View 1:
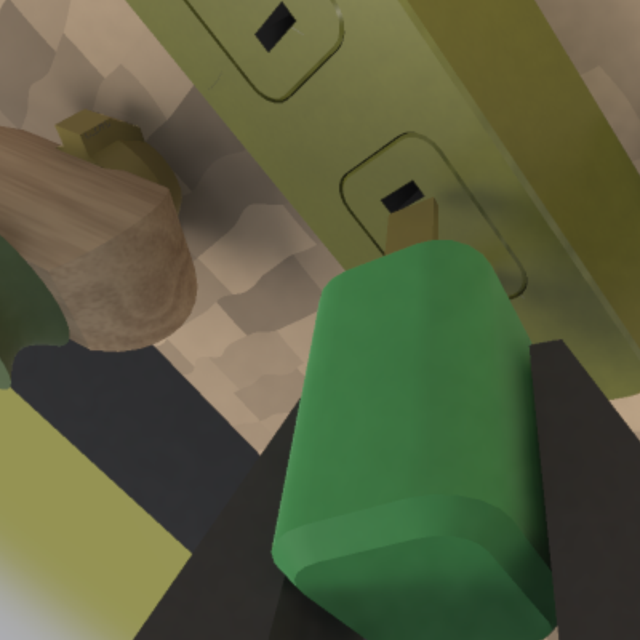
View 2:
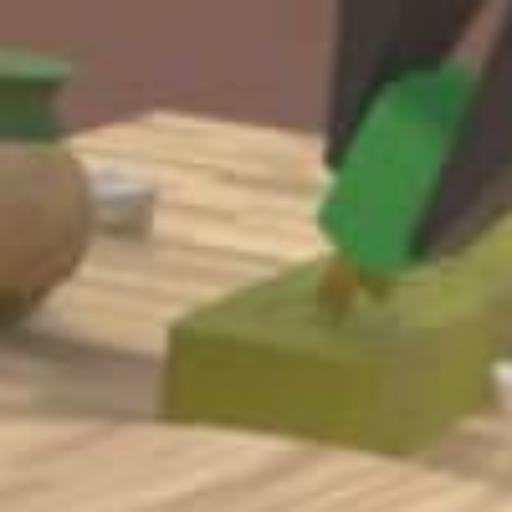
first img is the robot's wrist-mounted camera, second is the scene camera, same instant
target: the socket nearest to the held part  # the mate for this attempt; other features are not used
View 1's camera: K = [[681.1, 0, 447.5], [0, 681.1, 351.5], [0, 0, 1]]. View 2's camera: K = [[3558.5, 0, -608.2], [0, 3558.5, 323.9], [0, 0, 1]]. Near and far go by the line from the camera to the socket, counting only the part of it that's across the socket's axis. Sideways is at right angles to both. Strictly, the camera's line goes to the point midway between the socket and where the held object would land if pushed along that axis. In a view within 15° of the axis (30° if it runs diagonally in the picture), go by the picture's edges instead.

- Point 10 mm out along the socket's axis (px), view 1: (391, 277)
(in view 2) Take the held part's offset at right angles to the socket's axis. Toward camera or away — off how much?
1.5 mm toward the camera.
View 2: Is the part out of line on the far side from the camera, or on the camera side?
On the camera side, 1.5 mm.
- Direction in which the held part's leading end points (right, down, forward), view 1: [-0.01, -0.71, 0.70]
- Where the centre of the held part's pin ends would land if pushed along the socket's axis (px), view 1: (447, 232)
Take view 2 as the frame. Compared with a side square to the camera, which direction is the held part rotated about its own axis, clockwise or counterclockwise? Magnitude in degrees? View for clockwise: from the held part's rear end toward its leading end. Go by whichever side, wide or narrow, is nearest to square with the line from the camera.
Can't tell exactly from this view: somewhere between 32 degrees clockwise and 1 degree clockwise. A closer look or another angle would help.
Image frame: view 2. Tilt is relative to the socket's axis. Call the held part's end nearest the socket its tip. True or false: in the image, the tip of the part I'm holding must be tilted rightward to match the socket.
True
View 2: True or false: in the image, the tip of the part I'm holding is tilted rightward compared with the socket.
False
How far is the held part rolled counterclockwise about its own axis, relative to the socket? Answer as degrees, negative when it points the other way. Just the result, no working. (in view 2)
-17
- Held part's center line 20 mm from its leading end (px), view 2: (391, 221)
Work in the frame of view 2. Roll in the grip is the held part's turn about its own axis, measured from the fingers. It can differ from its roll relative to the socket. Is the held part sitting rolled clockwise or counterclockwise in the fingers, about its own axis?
Counterclockwise
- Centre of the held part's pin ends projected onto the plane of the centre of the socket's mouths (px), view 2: (344, 319)
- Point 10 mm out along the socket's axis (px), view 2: (337, 263)
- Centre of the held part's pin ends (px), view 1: (435, 245)
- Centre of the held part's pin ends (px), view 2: (347, 302)
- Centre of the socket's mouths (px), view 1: (430, 235)
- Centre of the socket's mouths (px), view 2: (329, 315)
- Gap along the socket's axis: 3.3 mm
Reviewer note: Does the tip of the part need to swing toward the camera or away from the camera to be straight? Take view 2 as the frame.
The tip needs to swing 25° toward the camera.
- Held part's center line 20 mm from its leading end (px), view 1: (433, 354)
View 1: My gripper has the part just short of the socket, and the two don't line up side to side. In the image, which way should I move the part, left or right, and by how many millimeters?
Left, 1.4 mm
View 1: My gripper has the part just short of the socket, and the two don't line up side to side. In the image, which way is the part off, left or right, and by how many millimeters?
Right, 1.4 mm
